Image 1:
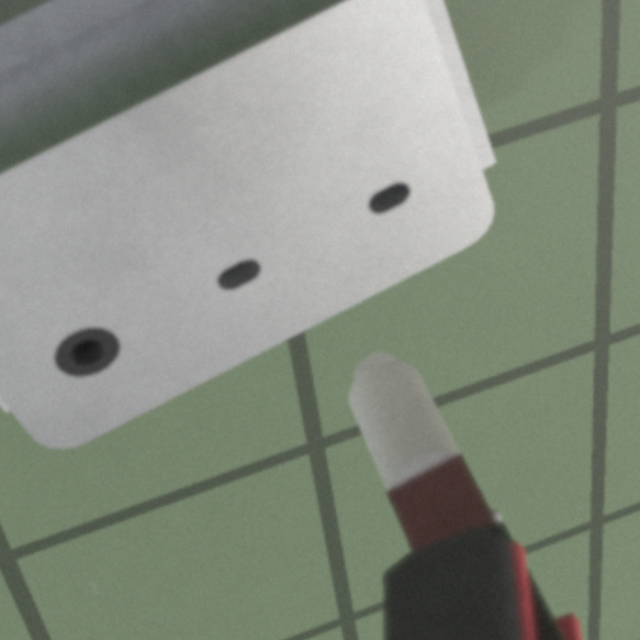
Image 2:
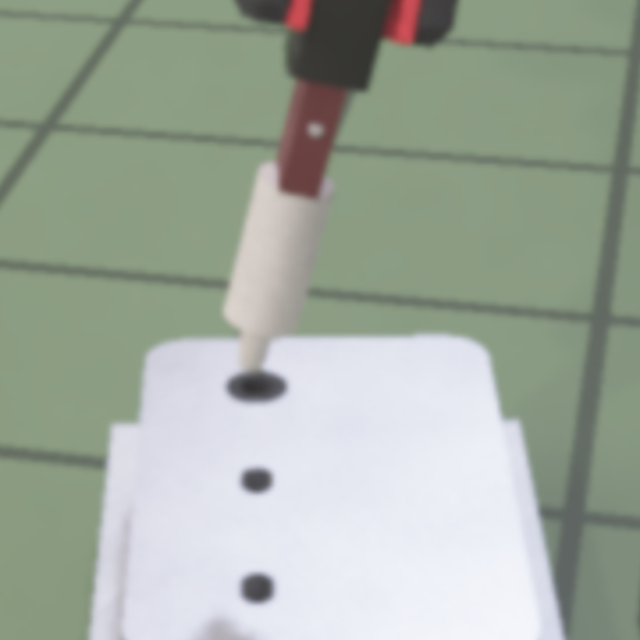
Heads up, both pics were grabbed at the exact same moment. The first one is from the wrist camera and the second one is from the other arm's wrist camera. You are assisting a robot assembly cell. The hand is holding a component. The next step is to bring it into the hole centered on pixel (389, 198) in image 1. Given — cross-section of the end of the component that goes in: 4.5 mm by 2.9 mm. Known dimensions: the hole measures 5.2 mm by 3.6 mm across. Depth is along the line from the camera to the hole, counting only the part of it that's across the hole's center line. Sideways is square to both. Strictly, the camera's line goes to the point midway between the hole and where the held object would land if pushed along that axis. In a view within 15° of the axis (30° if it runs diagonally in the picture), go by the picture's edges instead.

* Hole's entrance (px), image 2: (257, 588)
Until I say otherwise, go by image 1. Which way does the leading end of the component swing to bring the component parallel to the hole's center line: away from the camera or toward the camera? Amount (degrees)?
Toward, 14°
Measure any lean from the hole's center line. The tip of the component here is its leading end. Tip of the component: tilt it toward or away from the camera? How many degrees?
Toward, 14°
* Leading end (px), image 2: (249, 362)
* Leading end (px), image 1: (372, 364)
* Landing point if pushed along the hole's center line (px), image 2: (253, 526)
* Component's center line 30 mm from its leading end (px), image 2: (319, 92)
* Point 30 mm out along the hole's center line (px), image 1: (502, 383)
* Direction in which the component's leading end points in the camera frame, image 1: [-0.25, -0.47, 0.85]
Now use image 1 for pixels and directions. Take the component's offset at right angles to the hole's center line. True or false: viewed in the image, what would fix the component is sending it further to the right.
True
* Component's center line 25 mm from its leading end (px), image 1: (445, 516)
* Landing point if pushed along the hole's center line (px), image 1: (308, 242)
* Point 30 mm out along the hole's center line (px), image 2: (251, 328)
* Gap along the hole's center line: 19.9 mm
